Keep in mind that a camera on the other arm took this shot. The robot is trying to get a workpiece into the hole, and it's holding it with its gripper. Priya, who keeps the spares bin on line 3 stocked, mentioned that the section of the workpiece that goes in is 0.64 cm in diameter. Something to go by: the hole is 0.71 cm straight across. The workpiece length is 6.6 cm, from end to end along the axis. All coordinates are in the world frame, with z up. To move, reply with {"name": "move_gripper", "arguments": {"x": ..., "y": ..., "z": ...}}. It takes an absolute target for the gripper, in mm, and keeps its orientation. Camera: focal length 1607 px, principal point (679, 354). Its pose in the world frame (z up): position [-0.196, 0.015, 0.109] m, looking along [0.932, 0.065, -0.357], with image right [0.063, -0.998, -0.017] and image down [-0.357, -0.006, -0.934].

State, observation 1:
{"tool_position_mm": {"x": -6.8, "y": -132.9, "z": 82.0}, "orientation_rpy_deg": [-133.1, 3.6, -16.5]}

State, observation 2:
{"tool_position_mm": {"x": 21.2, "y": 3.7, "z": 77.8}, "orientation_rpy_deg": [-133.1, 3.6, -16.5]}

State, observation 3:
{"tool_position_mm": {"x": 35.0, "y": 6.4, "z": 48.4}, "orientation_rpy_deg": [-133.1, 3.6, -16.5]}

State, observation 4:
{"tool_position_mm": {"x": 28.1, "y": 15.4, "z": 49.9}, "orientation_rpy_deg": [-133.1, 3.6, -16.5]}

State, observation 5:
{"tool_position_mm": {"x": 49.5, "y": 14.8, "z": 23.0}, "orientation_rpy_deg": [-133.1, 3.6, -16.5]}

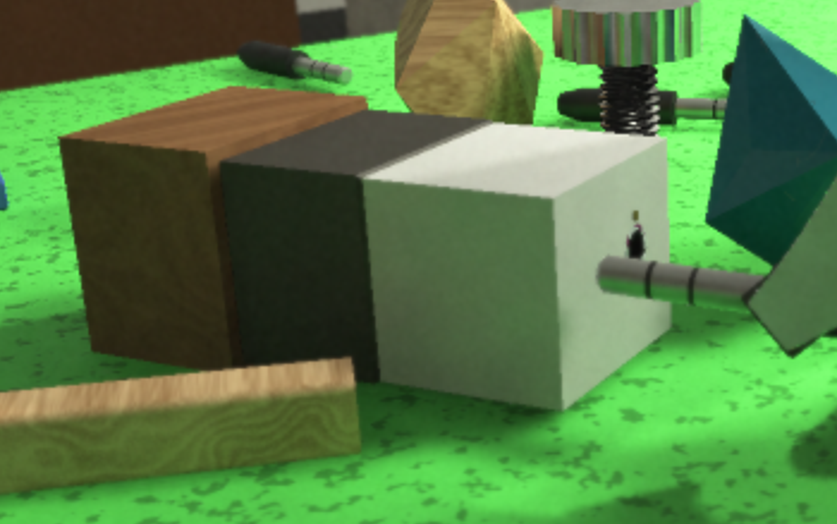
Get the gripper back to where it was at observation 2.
{"name": "move_gripper", "arguments": {"x": 21.2, "y": 3.7, "z": 77.8}}
